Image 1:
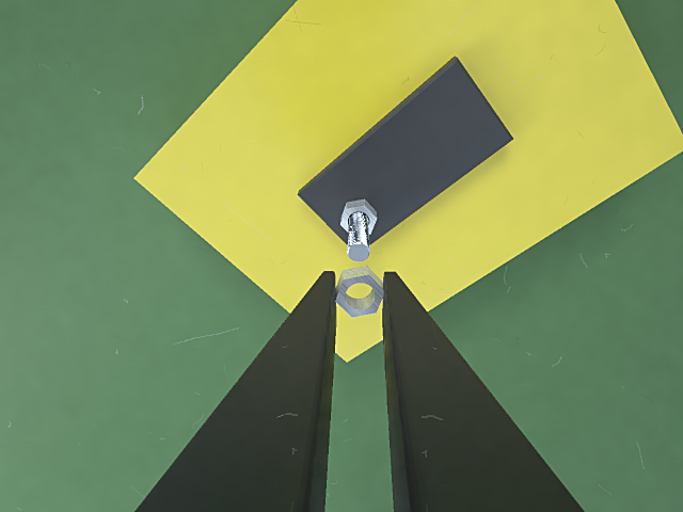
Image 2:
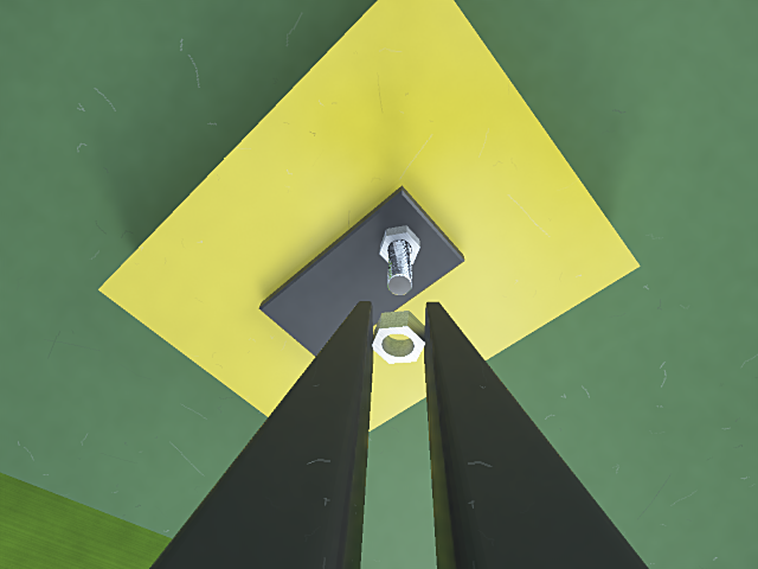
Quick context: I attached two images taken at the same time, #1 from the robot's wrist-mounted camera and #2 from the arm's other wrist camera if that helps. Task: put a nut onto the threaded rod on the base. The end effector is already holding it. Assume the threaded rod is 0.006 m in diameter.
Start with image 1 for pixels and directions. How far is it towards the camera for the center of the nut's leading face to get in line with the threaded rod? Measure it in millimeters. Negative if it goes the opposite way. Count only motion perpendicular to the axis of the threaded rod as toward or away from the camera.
-0.7
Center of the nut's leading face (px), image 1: [358, 285]
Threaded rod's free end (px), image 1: [358, 252]
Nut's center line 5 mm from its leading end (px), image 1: [360, 296]
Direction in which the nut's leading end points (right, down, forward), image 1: [-0.04, -0.40, 0.92]
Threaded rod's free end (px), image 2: [399, 285]
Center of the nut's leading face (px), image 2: [399, 328]
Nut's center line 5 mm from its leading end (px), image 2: [397, 345]
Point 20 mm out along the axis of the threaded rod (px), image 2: [399, 335]
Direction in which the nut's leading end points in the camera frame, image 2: [0.11, -0.60, 0.79]
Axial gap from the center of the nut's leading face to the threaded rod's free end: 16.4 mm
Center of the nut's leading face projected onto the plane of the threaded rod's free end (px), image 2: [399, 288]
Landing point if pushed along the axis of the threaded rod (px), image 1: [358, 250]

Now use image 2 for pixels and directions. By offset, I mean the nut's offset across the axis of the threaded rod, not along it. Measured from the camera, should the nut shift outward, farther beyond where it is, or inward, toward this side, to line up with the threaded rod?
Inward

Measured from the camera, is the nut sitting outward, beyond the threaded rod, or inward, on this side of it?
Outward
